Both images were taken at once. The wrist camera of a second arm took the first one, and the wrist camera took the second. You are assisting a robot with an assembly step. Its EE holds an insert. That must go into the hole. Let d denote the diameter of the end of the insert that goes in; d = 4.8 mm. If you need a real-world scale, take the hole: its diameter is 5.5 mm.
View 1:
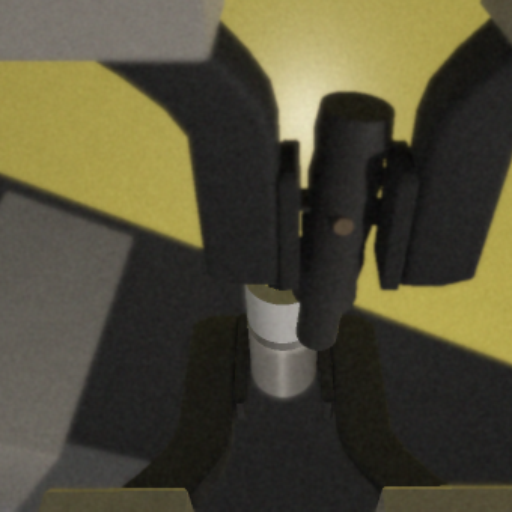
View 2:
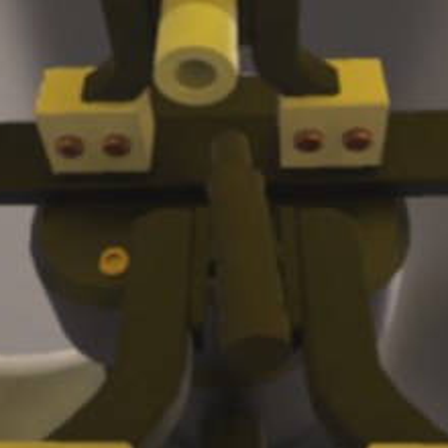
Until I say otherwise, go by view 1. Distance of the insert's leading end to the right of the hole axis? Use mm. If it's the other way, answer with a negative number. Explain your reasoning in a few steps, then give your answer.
Tip at [315, 334], hole at [282, 273]
Gap along the axis ≈ 1.8 mm
Pushed straight in, it lands at [315, 343]
Its miss has a component of 33.7 px to the right
Scale that way ≈ 7.86 px/mm
Offset = 33.7 / 7.86 = 4.3 mm
Answer: +4.3
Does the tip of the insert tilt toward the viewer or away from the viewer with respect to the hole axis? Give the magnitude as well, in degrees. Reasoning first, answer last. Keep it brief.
If it were straight, the insert would be seen about 35° from end-on
It's seen about 42° from end-on
Its tail end leans 42 - 35 = 7° away from the viewer, so its tip points toward the viewer
Answer: Toward, 7 degrees
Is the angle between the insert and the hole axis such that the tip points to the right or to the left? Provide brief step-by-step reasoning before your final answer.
Tip at [315, 334]
20 mm back along its center line: [341, 193]
If it were straight, that would be at [322, 206]
The difference has a component of 20.0 px to the right
At about 10.49 px/mm, that's 20.0 / 10.49 = 1.9 mm
Its tail end leans asin(1.9 / 20) = 5° that way, so its tip points to the left
Answer: Left
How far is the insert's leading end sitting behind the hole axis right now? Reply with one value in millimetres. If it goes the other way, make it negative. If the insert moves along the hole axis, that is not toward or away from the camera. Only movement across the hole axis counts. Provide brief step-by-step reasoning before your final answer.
View 1: tip at [315, 334], hole at [282, 273]
View 2: tip at [229, 143], hole at [195, 76]
Let g be the gap along the axis, d the offset away from view 1's camera, and s the offset to the right in view 1
s ≈ 4.3 mm
In view 1 it looks -7.0 mm out along the axis: 0.66 g + 0.75 d - 0.03 s = -7.0
In view 2 it looks 8.6 mm out along the axis: 0.71 g - 0.7 d - 0.05 s = 8.6
Solving: g = 1.8 mm, d = -10.8 mm
Answer: -10.8
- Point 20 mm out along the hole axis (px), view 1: [281, 154]
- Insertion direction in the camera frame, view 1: [0.01, 0.80, 0.60]
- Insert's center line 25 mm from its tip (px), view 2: [252, 314]
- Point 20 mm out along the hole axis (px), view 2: [187, 214]
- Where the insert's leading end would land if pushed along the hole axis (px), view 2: [229, 132]
